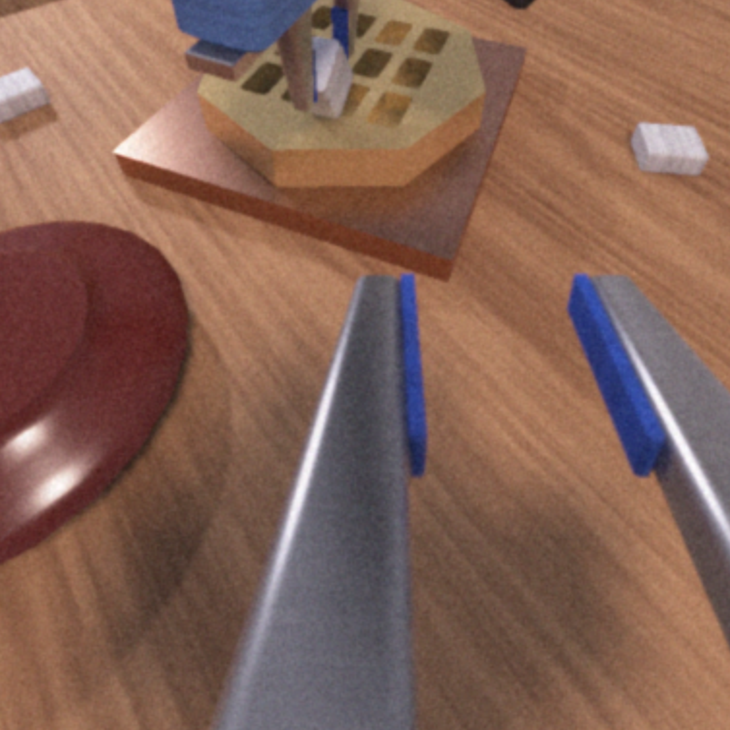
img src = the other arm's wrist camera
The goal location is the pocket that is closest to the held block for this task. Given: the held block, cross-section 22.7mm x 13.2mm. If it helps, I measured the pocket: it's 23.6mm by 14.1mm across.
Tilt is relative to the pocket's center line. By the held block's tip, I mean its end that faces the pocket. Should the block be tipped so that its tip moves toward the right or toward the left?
Its tip should move toward the left.
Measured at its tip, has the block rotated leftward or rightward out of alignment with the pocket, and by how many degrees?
Rightward, 12°
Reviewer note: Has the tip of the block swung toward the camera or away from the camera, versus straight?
The tip has swung 25° away from the camera.
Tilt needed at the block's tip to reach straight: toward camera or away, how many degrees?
Toward, 25°
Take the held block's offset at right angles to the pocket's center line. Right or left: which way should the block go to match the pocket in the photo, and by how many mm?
Right, 6 mm
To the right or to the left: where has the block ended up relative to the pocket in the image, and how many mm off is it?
To the left, 6 mm
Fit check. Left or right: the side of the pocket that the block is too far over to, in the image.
Left
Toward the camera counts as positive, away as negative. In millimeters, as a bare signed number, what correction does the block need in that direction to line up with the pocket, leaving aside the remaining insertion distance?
-3
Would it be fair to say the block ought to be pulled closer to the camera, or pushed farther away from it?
pushed
